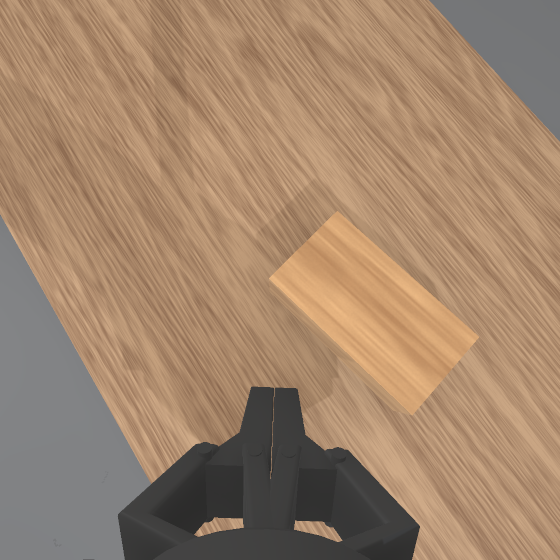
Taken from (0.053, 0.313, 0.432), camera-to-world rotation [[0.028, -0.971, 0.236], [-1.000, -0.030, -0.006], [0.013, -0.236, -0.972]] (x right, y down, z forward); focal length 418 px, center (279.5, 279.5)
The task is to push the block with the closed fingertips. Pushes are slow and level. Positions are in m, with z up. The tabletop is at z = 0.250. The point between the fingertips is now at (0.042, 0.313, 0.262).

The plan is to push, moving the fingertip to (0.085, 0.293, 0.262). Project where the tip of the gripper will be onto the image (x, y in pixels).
(324, 301)

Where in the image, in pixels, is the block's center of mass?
(365, 312)

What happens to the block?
It slides, and turns clockwise by about 30° (seen from above).
